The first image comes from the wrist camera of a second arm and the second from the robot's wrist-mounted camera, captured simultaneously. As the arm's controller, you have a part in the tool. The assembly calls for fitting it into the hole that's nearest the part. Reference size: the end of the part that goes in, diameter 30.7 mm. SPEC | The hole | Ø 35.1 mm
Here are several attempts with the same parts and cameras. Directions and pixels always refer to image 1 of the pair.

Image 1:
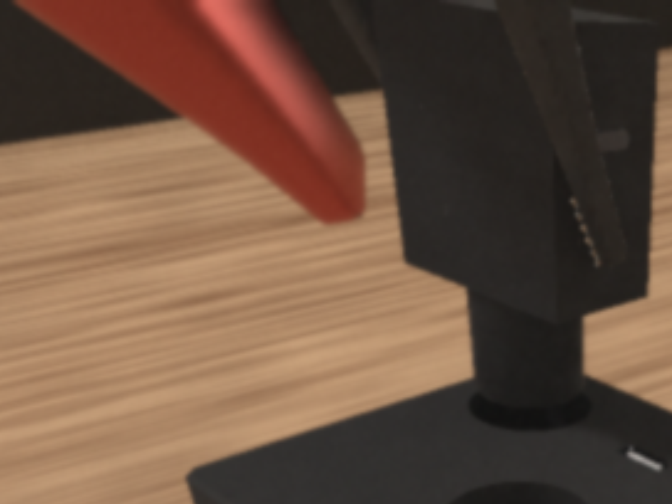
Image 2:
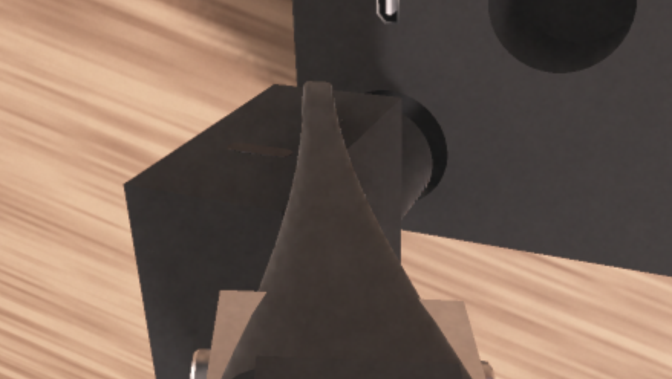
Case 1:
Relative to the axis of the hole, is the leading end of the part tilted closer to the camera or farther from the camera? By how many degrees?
0°
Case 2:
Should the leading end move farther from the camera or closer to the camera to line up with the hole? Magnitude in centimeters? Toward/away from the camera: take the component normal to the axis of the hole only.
0.0 cm
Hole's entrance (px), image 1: (530, 404)
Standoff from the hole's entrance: 0.6 cm

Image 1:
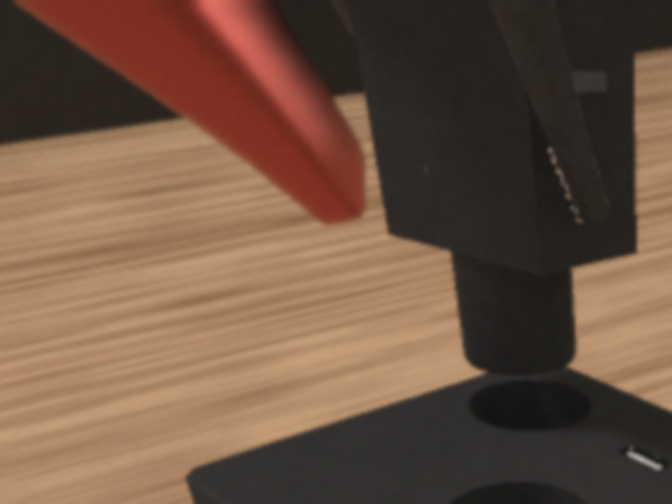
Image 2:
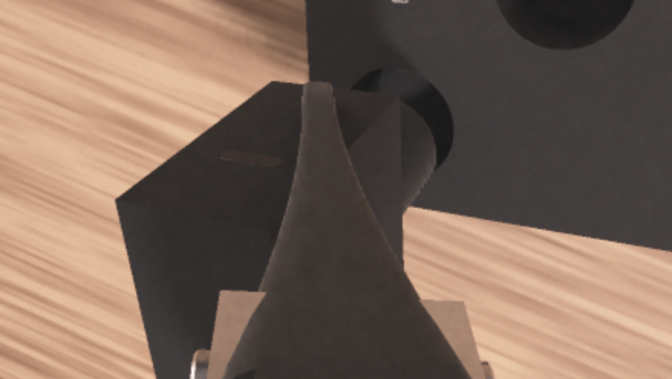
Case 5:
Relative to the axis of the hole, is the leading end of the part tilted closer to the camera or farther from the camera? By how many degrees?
3° closer
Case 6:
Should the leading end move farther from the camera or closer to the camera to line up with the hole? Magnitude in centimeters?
0.2 cm farther
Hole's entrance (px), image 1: (530, 404)
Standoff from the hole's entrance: 1.5 cm

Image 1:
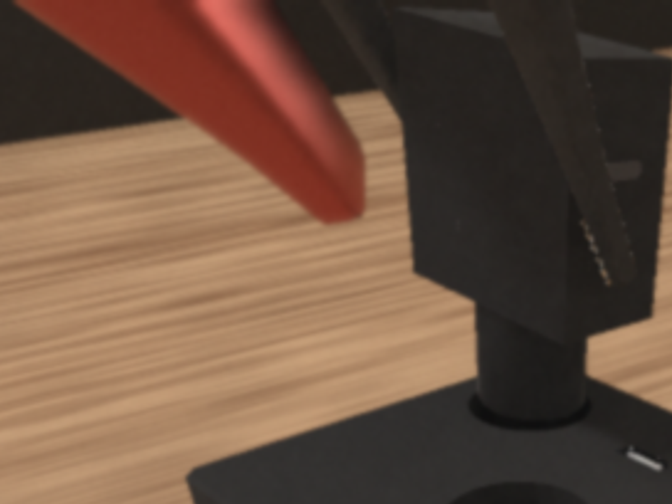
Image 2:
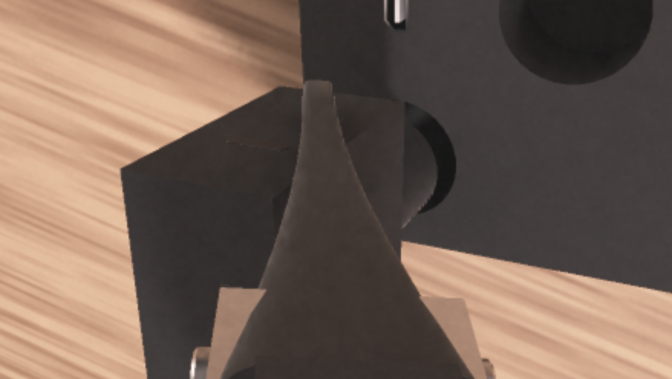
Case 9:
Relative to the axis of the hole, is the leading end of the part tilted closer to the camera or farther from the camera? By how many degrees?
1° farther
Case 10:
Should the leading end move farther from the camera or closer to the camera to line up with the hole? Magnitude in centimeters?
0.3 cm closer
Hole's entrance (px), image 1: (530, 404)
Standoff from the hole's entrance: 0.1 cm

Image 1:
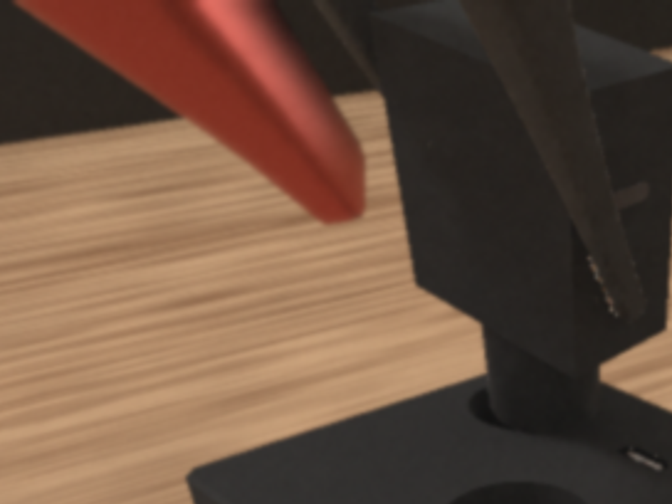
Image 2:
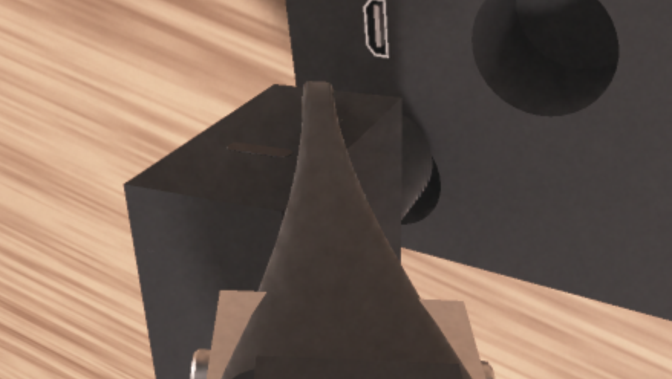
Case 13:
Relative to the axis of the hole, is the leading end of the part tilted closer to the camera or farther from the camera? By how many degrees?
10° farther
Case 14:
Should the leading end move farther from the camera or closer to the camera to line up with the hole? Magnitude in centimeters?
0.6 cm farther
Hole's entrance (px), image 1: (530, 404)
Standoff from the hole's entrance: 0.3 cm

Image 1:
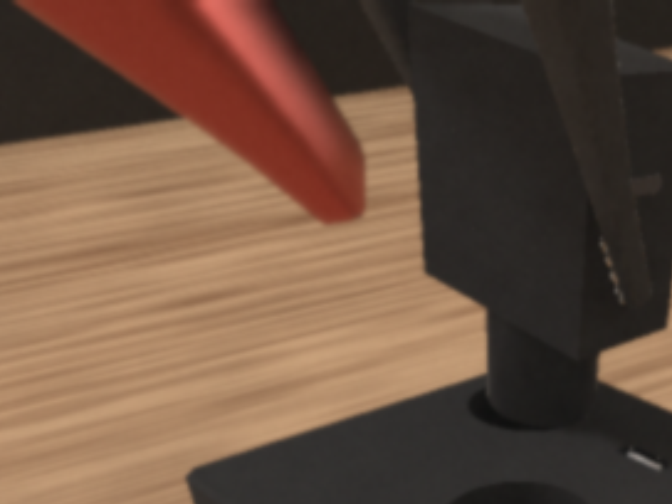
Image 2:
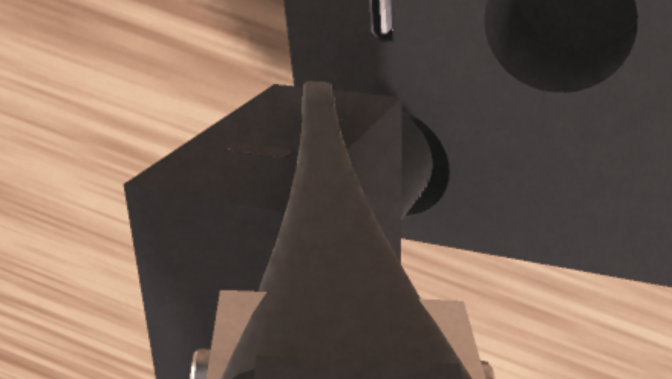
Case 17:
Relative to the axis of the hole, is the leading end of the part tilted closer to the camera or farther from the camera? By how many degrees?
5° farther
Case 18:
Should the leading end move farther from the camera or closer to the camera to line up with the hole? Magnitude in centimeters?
0.1 cm farther
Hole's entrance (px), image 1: (530, 404)
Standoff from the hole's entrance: 0.2 cm

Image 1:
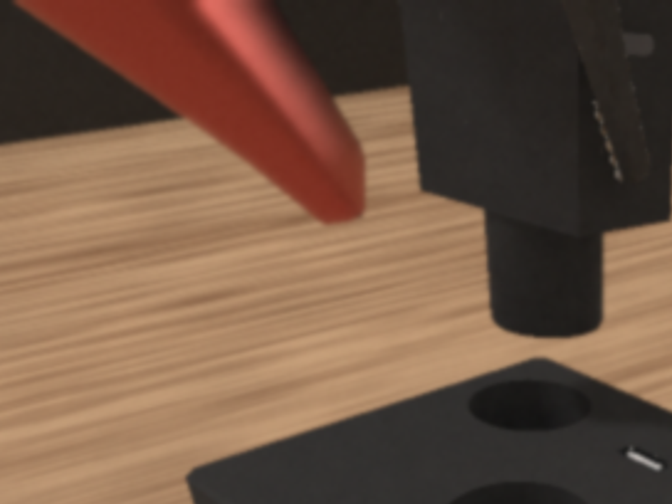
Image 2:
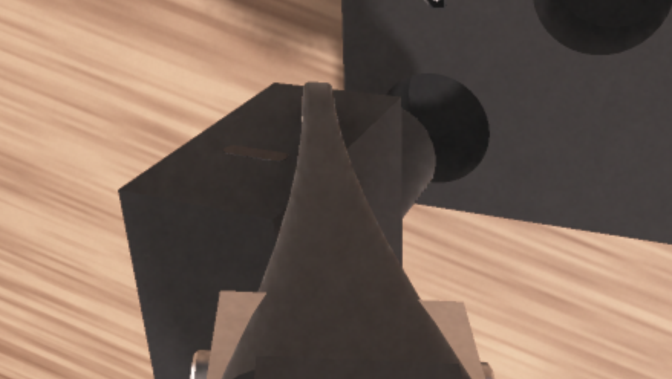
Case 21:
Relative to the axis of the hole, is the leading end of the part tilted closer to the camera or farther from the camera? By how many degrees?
2° closer
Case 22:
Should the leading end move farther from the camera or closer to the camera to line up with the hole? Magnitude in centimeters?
0.3 cm closer
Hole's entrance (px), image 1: (530, 404)
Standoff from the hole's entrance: 2.3 cm
